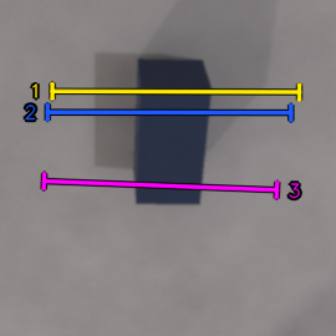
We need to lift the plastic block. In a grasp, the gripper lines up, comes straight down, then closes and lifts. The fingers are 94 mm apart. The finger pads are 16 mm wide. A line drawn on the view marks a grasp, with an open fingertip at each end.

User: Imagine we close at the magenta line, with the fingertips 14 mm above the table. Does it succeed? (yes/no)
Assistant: yes
